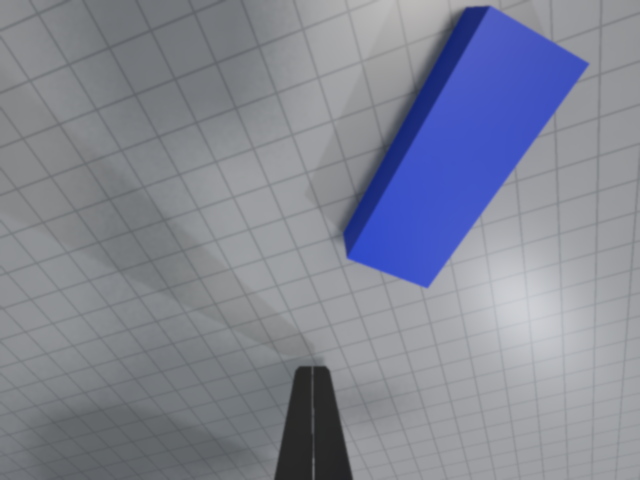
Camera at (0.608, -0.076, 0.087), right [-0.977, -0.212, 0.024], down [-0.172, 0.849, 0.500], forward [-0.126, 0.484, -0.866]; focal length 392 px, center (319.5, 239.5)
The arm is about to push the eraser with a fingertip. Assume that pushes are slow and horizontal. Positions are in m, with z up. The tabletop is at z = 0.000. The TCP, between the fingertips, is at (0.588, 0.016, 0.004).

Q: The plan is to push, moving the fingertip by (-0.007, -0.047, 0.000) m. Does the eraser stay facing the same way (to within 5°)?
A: Yes.

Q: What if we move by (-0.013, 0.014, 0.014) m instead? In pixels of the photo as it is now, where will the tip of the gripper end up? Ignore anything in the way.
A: (346, 445)
